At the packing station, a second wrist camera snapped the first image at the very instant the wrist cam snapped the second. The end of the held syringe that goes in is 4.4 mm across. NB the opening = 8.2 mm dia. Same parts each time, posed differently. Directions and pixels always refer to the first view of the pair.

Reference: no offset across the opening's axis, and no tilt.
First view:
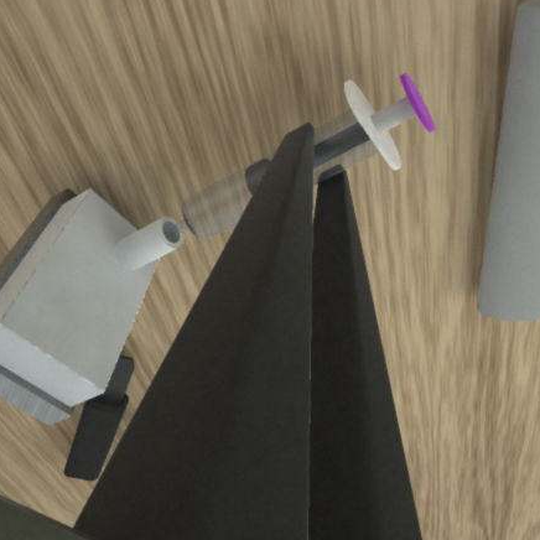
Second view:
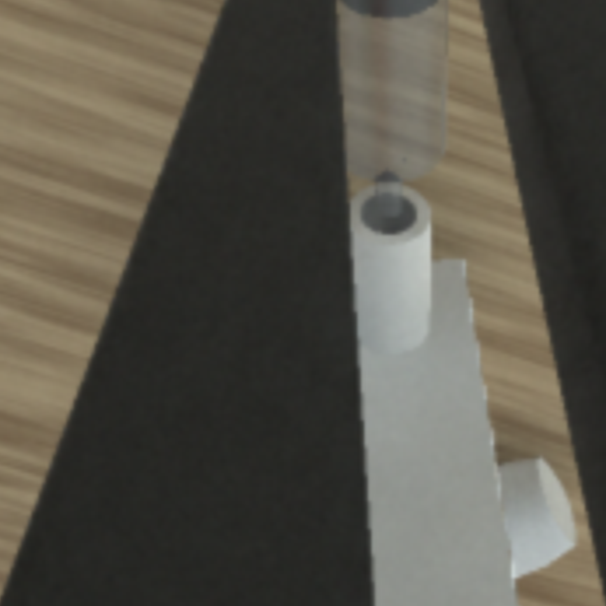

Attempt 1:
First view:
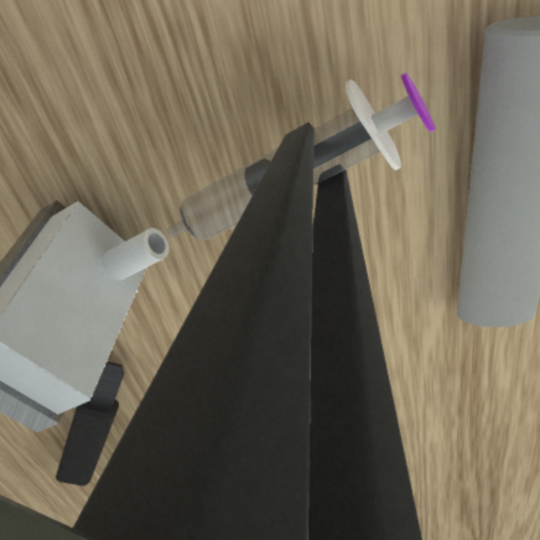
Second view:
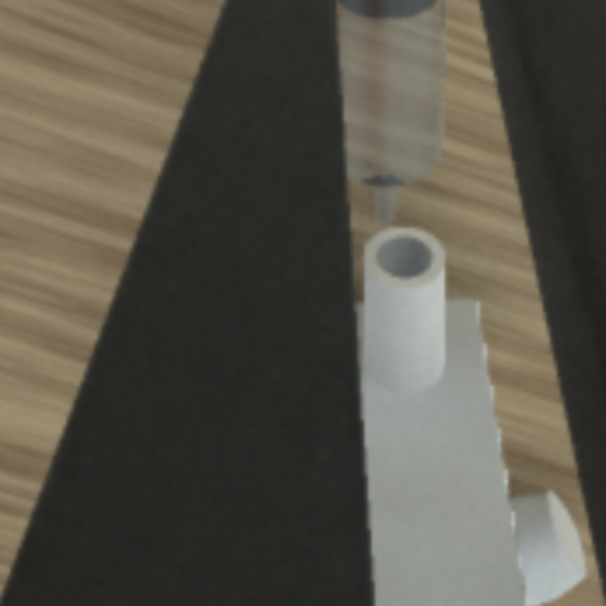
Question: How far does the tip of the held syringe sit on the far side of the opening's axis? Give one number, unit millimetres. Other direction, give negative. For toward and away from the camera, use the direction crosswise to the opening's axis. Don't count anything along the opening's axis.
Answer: -4.6
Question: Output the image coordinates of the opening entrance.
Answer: (156, 243)
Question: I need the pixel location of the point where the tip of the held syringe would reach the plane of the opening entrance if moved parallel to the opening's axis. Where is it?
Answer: (147, 244)

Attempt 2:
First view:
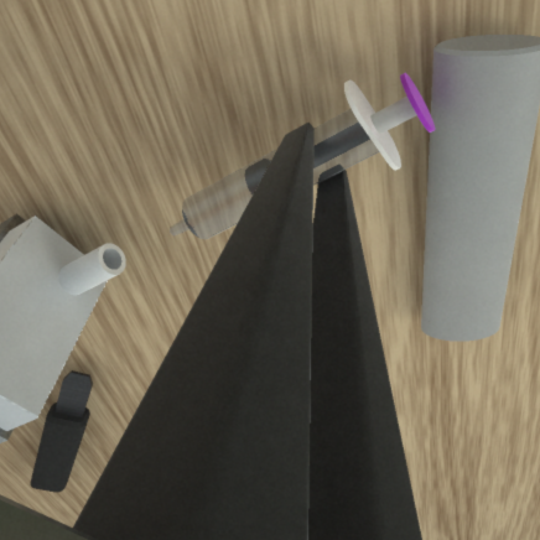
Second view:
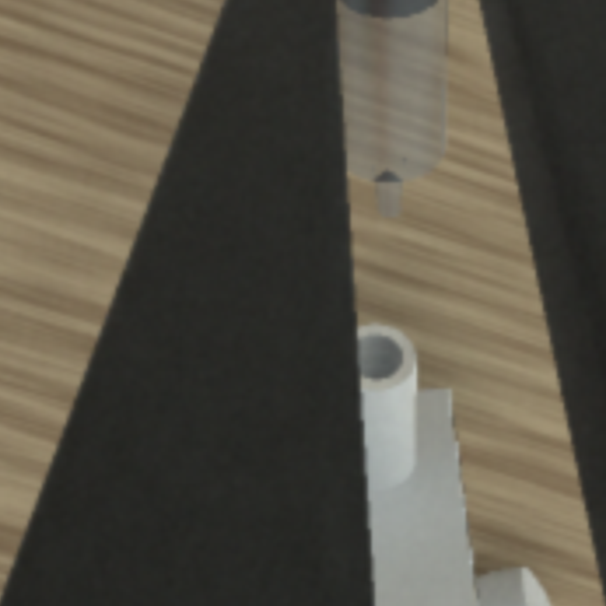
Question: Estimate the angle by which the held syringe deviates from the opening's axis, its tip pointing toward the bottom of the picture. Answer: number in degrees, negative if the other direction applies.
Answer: 0
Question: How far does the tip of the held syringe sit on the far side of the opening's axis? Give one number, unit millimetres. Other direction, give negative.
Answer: 1.9
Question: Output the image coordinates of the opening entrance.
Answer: (112, 258)
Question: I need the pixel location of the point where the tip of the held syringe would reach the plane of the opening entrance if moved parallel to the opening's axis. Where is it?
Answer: (117, 260)

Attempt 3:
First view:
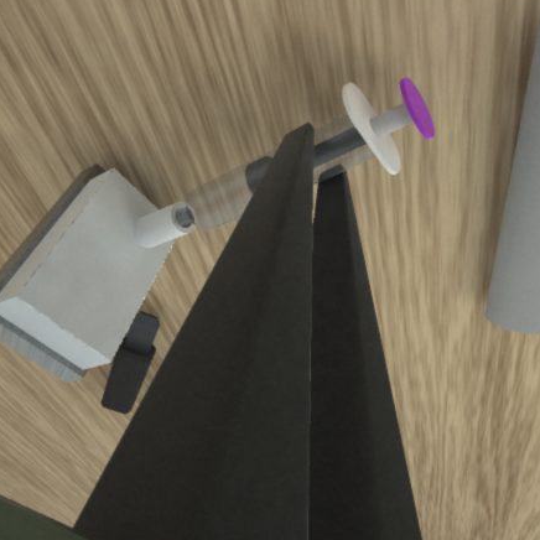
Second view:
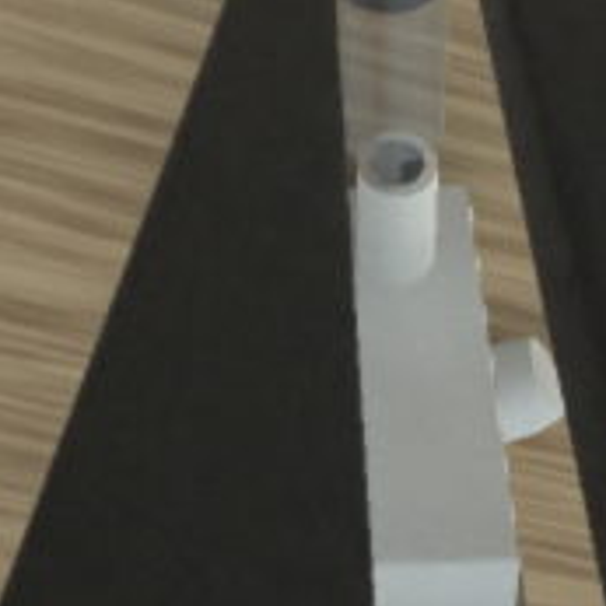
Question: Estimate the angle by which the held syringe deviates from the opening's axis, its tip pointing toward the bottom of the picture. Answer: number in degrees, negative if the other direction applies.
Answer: 3
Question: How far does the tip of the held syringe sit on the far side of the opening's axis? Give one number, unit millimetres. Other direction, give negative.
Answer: -3.9
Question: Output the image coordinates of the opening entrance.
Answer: (184, 217)
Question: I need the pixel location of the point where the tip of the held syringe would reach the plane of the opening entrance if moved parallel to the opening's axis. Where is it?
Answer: (177, 221)

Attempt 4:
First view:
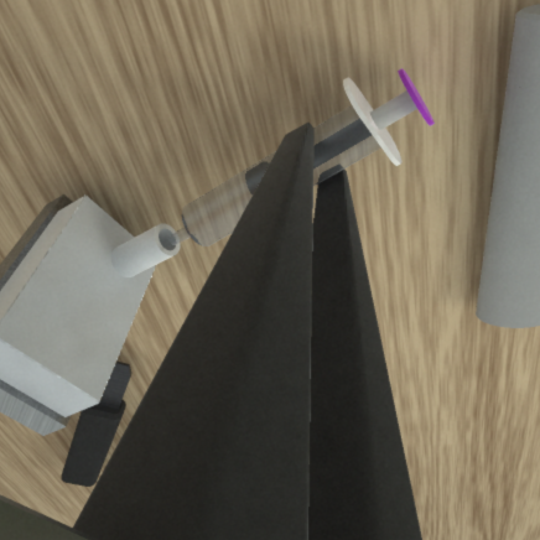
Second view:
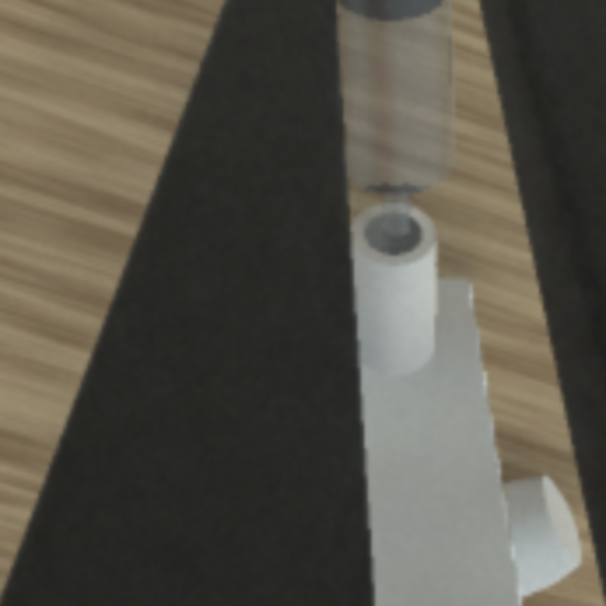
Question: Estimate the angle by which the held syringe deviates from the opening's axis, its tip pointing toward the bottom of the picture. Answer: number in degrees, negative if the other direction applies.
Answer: 3
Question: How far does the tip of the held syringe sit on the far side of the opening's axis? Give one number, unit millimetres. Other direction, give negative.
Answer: -1.1
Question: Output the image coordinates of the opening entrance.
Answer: (167, 239)
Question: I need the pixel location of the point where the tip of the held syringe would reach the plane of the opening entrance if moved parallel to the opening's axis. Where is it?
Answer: (167, 243)
